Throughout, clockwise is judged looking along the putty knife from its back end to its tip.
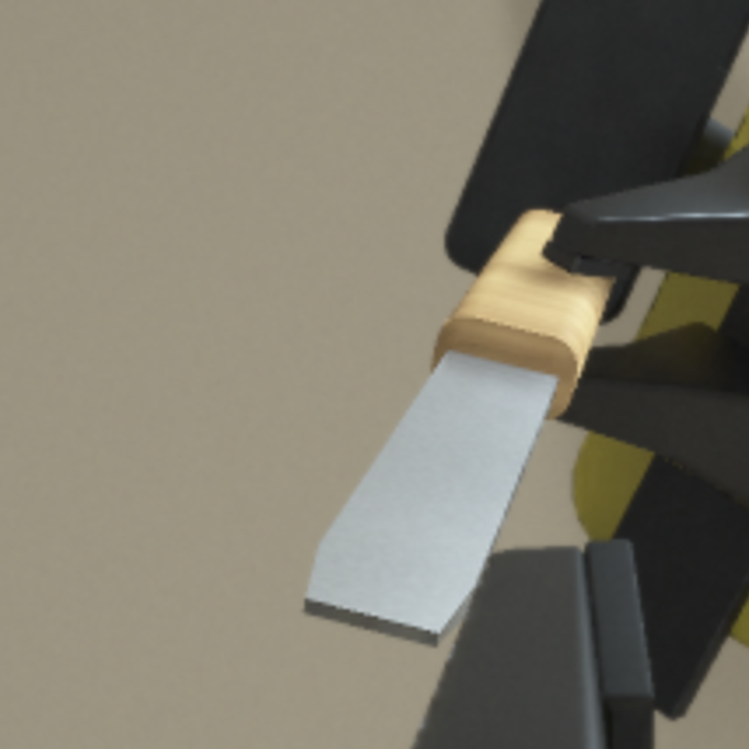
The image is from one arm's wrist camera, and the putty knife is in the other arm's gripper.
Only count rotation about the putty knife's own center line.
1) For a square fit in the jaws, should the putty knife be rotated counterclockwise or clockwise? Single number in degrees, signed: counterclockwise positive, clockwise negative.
12

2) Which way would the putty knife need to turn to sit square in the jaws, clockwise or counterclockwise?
counterclockwise
